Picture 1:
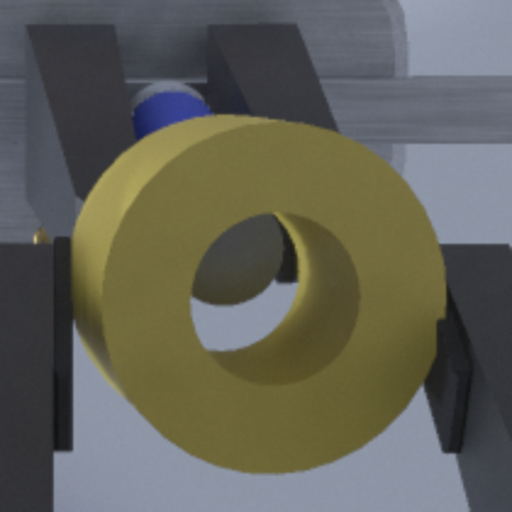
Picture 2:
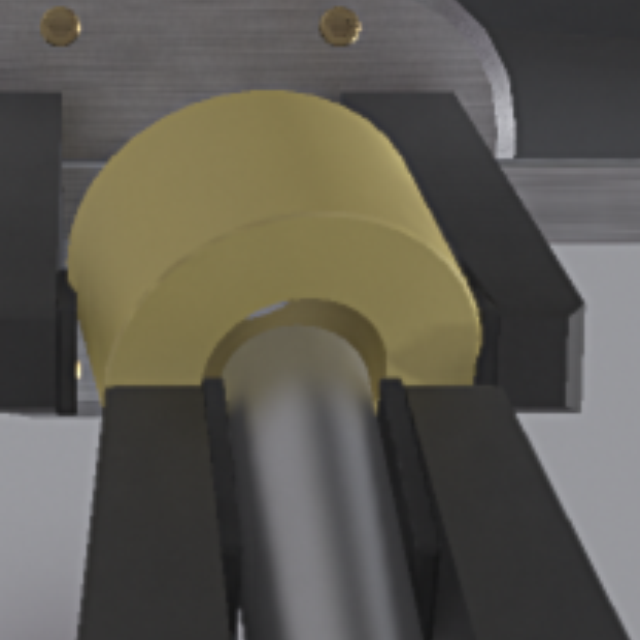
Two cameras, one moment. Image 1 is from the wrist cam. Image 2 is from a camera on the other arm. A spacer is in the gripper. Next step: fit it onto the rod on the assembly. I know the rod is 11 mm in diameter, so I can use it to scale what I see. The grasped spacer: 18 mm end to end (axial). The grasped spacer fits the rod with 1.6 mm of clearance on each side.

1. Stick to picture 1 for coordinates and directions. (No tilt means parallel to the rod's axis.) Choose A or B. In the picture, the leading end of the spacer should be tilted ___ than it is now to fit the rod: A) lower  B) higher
B

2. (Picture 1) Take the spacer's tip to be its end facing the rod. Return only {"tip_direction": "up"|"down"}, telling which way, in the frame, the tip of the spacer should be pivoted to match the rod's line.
{"tip_direction": "up"}

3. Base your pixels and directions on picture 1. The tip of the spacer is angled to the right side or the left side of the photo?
It is angled to the left side.

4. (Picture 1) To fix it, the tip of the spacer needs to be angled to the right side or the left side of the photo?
It needs to be angled to the right side.

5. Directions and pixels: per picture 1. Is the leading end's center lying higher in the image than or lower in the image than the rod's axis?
Lower

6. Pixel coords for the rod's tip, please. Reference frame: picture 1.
[224, 248]

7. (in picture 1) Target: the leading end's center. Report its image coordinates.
[223, 273]

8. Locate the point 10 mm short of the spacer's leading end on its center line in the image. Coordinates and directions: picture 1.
[251, 287]

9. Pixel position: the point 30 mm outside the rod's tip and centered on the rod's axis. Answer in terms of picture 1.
[259, 323]

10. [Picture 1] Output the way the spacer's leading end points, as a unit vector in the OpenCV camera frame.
[-0.13, -0.06, 0.99]

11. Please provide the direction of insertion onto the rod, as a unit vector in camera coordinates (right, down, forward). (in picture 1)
[0.02, -0.14, 0.99]

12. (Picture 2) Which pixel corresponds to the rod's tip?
[293, 390]

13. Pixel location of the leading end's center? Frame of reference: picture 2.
[294, 377]

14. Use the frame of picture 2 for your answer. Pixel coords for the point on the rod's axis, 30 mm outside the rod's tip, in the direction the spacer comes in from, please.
[264, 199]

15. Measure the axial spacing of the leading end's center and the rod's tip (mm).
4.1

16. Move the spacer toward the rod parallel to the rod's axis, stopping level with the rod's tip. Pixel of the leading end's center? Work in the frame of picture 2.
[299, 407]

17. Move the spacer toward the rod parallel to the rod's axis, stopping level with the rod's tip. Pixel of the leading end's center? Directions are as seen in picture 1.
[219, 264]

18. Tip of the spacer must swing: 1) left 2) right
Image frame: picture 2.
1

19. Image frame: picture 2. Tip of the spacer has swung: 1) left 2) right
2
